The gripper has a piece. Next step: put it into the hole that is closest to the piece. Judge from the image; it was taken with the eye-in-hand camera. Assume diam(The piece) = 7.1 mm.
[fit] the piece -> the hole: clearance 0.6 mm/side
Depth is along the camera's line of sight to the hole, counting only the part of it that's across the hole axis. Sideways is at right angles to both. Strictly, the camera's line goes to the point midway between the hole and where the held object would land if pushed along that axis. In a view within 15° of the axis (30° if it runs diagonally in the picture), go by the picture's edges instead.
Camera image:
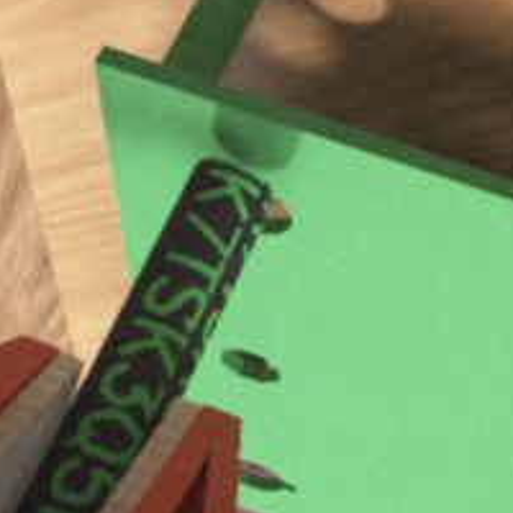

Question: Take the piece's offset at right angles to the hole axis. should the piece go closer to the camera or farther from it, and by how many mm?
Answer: farther from the camera, 8.2 mm
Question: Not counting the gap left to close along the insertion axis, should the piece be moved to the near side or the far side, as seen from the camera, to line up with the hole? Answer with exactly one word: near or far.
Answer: far
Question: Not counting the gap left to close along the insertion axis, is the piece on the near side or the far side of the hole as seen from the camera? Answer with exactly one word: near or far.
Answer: near
